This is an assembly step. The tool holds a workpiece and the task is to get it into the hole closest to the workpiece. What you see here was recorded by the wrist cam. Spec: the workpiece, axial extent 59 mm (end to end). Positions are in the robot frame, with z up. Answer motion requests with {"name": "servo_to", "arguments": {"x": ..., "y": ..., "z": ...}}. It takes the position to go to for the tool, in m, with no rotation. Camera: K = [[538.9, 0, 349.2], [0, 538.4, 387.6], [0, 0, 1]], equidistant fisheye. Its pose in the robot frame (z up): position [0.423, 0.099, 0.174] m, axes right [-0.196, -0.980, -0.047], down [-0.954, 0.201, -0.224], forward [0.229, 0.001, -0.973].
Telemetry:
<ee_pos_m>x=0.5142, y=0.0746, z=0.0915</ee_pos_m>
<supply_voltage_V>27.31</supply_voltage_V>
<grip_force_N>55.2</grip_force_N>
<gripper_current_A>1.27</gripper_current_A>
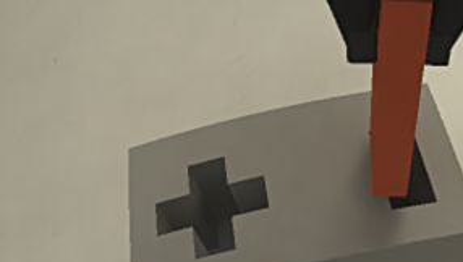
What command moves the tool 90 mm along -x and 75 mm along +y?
{"name": "servo_to", "arguments": {"x": 0.4242, "y": 0.1496, "z": 0.0915}}

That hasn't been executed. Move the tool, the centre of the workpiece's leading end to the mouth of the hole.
{"name": "servo_to", "arguments": {"x": 0.5142, "y": 0.0704, "z": 0.0890}}
